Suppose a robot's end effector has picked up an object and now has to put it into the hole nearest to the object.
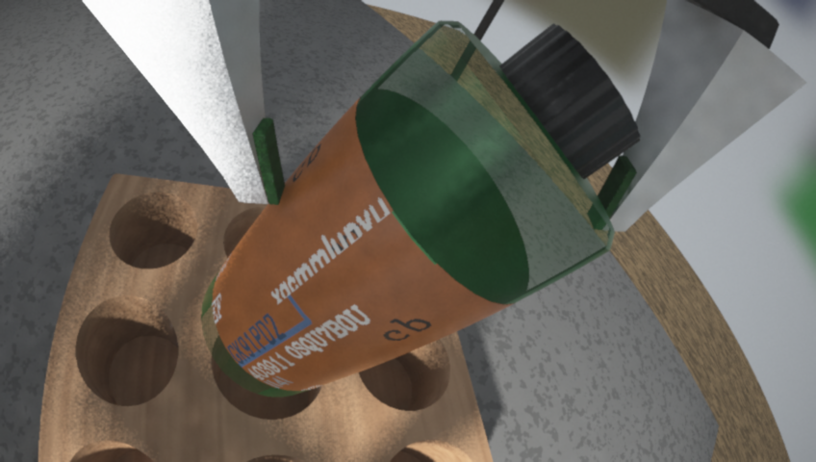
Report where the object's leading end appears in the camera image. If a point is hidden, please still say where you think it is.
[268, 326]
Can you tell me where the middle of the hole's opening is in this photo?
[268, 362]
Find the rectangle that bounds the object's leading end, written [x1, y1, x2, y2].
[205, 267, 323, 391]
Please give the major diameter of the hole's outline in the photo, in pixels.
116 px
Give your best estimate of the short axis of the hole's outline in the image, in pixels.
106 px
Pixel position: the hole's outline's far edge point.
[277, 312]
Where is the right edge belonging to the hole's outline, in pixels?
[324, 373]
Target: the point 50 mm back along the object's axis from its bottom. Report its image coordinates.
[355, 261]
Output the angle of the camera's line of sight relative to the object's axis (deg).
31°
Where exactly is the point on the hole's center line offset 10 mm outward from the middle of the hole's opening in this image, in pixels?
[270, 355]
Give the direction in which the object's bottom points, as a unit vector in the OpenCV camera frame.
[-0.69, 0.51, 0.51]
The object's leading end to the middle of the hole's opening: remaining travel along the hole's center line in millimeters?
41 mm
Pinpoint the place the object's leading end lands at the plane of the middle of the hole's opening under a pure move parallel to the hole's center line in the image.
[262, 363]
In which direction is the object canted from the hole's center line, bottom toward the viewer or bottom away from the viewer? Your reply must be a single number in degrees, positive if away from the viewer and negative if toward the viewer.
-1
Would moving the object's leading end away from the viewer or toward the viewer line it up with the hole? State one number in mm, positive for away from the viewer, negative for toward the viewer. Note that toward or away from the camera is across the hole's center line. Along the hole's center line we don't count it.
1
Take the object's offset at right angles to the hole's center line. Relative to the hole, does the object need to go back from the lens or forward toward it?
Back from the lens, 1 mm.
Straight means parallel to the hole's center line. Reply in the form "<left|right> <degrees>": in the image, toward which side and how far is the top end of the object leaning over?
right 20
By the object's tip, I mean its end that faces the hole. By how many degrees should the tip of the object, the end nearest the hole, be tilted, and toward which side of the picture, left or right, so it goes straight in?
20° to the right
